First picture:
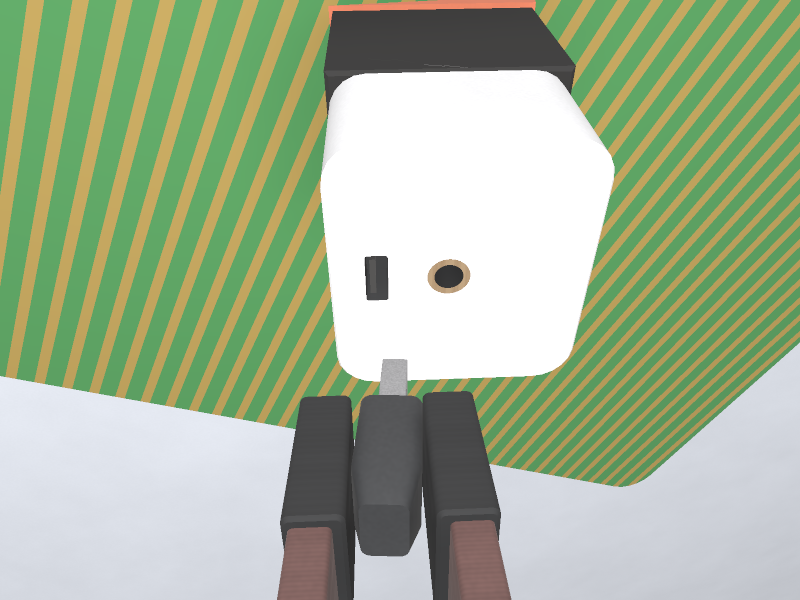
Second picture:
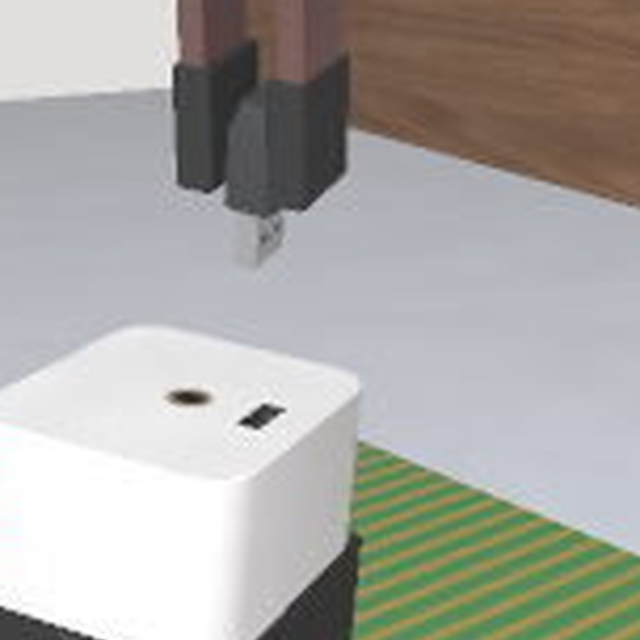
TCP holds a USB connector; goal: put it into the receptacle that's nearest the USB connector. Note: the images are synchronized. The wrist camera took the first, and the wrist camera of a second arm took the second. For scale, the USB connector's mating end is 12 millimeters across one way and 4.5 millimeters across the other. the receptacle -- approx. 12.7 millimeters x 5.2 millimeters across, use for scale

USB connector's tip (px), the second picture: [258, 255]

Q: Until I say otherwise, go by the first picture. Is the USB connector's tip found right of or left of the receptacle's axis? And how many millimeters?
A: Right, 3 mm

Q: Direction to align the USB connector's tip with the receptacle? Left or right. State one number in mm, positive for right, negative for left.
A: -3
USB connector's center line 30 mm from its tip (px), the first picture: [385, 513]
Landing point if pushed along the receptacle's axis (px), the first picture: [390, 275]
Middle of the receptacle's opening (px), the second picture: [261, 416]
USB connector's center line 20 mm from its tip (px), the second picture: [264, 161]
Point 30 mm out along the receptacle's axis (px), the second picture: [273, 273]
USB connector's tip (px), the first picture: [395, 385]

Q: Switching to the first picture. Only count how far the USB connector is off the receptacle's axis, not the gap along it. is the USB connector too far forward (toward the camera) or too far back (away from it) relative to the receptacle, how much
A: too far forward, 1 mm

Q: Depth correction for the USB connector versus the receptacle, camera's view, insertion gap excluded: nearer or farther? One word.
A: farther
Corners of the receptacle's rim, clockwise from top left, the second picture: [235, 423], [263, 403], [286, 409], [258, 430]
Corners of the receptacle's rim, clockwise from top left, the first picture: [364, 256], [387, 255], [388, 299], [366, 300]

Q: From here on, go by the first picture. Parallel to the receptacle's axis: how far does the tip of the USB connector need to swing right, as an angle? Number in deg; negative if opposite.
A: -4

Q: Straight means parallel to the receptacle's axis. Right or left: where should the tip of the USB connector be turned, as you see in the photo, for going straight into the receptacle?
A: left

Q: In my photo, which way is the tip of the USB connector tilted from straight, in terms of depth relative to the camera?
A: Away from the camera

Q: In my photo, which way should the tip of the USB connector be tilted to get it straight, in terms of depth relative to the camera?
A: Toward the camera
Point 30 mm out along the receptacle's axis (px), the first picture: [378, 376]
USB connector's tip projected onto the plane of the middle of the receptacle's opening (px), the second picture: [245, 414]
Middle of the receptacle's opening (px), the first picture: [376, 278]

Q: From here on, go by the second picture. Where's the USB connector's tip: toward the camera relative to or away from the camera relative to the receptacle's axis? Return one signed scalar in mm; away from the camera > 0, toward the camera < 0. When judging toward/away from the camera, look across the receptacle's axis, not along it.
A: 0

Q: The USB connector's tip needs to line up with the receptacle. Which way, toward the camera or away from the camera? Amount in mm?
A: 0 mm
